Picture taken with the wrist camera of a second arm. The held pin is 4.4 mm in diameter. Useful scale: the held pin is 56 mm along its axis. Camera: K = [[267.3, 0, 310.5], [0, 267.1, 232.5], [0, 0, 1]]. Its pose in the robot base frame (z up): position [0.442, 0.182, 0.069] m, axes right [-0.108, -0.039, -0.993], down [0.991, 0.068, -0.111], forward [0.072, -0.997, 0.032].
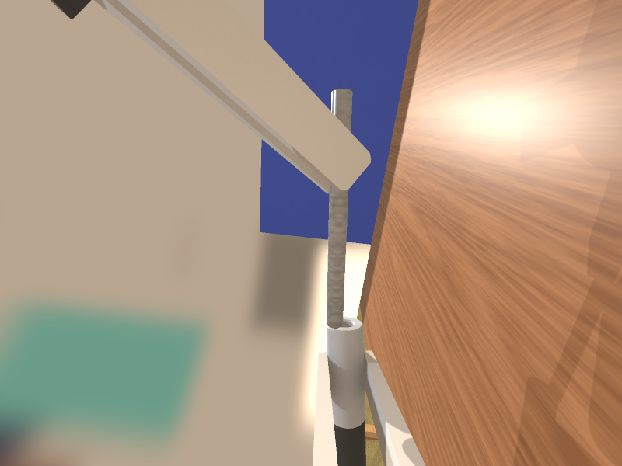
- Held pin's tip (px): [334, 323]
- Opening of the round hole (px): [344, 323]
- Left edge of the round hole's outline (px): [335, 323]
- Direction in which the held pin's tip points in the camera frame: [0.00, 0.96, 0.27]
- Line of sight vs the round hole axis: 67°
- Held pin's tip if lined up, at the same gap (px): [344, 318]
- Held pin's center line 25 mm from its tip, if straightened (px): [332, 230]
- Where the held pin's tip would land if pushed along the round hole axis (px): [334, 329]

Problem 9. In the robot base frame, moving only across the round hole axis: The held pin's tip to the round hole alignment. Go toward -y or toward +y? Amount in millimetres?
-y, 4 mm

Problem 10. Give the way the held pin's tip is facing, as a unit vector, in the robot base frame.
[0.97, -0.20, -0.09]

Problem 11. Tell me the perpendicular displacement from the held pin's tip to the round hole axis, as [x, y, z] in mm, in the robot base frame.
[-0.4, -3.8, -2.9]

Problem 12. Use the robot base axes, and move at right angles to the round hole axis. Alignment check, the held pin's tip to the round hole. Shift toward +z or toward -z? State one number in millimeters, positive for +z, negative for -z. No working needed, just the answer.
-3

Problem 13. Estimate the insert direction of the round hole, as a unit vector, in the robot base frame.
[0.99, 0.00, -0.14]

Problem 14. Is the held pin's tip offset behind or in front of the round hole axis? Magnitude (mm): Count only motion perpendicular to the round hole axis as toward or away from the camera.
In front, 4 mm

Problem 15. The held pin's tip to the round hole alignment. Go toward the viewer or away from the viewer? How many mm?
Away, 4 mm

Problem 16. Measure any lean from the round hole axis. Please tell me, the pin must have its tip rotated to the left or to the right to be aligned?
To the right.

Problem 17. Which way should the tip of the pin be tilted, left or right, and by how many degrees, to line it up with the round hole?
Right, 3 degrees

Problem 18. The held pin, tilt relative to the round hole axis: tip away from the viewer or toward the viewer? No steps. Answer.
Away

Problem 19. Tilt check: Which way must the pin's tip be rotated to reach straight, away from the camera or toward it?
The tip must be rotated 12° toward the camera.
